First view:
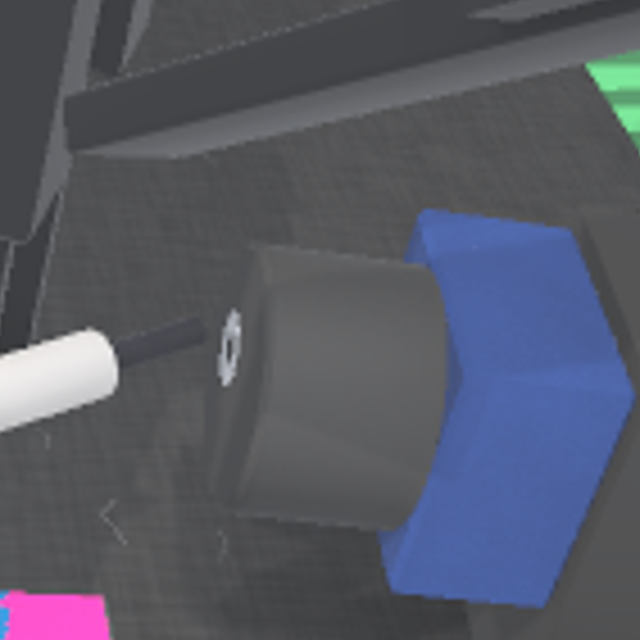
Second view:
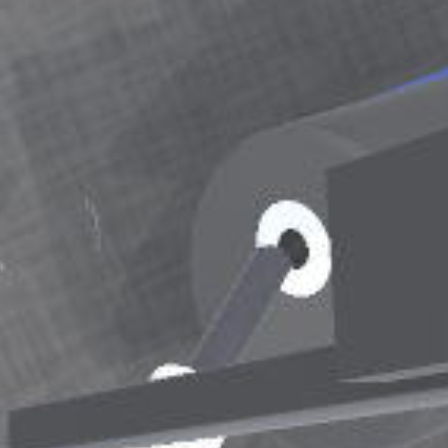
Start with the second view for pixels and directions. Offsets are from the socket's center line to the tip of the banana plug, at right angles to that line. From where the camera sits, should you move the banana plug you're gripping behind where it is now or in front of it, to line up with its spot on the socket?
Behind
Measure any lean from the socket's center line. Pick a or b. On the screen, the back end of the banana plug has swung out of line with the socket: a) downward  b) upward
a
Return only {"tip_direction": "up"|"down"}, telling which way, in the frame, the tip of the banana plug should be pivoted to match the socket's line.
{"tip_direction": "down"}
